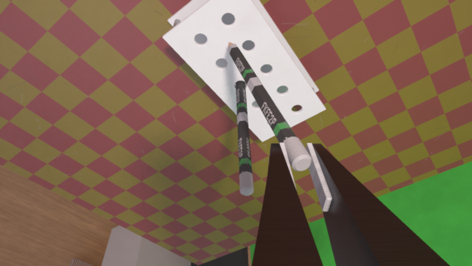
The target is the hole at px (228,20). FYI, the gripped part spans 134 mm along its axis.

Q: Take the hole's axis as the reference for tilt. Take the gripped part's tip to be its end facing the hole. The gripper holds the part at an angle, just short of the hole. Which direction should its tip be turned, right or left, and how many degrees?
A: Right, 11 degrees
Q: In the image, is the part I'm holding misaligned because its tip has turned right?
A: No
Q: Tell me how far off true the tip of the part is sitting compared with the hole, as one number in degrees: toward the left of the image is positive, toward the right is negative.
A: 11°
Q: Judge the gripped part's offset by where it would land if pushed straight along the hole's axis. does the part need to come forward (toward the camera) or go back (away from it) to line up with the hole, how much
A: forward, 12.1 mm
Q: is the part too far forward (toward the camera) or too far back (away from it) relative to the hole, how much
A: too far back, 12.1 mm
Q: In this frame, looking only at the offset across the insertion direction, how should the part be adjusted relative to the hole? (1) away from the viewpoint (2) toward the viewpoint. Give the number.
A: 2
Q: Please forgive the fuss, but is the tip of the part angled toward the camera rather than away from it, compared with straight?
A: No
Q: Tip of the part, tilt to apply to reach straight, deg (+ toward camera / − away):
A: 8°
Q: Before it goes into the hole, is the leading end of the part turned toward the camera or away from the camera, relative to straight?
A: away
